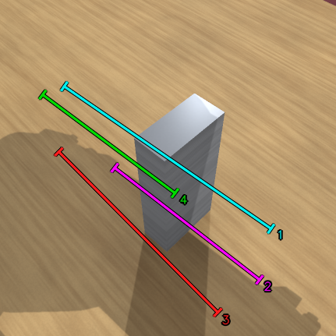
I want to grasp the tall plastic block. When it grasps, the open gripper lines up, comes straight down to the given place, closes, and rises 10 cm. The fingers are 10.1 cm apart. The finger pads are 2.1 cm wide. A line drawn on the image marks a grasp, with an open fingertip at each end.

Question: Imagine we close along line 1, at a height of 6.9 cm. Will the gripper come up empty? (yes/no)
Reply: no
